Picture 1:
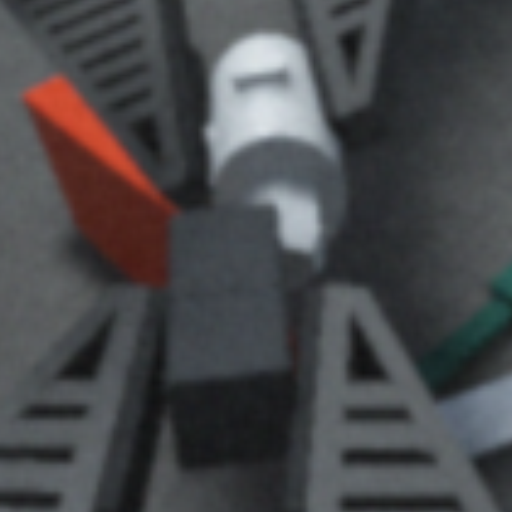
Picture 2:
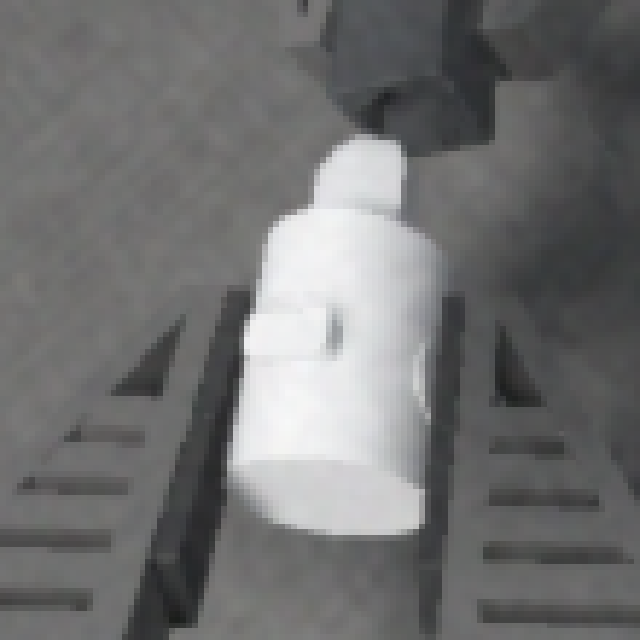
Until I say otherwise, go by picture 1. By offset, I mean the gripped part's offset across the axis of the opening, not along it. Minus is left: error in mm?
7.0 mm

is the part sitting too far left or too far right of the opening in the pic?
too far right

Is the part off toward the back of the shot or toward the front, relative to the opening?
Toward the back

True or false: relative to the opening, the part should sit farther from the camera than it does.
False

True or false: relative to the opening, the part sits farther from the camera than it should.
True
